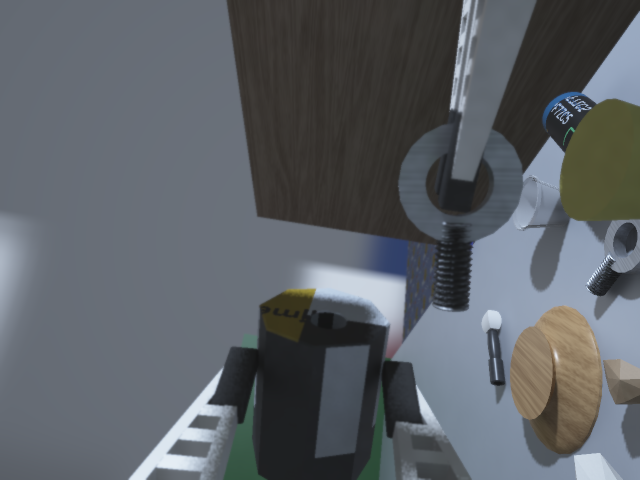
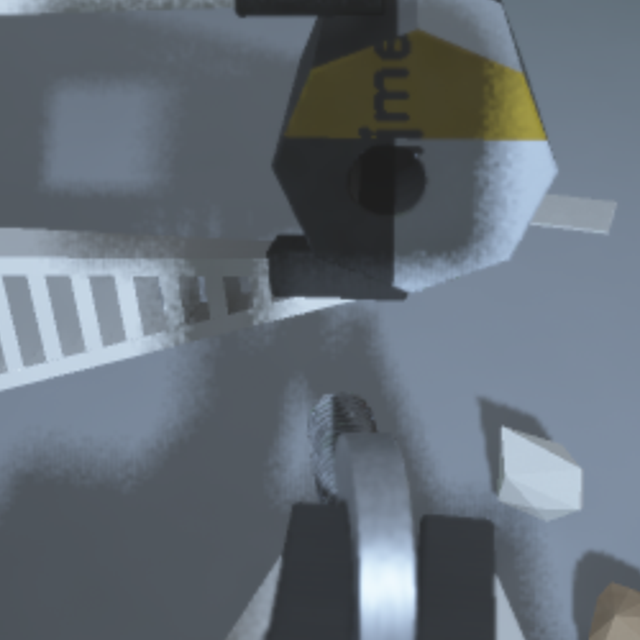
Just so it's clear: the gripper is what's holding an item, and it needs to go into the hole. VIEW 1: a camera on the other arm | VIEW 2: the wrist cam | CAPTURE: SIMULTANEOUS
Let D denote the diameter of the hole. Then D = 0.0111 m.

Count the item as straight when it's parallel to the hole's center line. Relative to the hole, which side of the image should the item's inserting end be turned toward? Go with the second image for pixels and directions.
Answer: Right

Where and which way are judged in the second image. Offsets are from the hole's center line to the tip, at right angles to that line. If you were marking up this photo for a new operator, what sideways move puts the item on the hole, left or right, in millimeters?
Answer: Right, 4.8 mm

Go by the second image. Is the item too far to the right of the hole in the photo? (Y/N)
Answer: N

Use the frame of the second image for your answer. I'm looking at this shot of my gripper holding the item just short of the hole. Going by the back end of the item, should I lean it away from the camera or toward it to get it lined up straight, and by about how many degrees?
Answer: Away from the camera, 5.5°

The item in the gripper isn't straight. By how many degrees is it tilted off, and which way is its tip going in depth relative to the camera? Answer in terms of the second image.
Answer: 5.5°, tip away from the camera

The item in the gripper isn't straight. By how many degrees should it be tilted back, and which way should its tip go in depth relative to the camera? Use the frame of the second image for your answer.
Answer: 5.5°, tip toward the camera

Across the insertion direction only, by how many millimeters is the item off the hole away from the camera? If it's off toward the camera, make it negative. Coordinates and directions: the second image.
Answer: +33.3 mm

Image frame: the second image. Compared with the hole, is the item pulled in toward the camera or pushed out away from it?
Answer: Pushed out

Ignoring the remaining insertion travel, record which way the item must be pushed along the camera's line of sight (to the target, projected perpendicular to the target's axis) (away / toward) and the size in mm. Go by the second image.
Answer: Toward, 33.3 mm
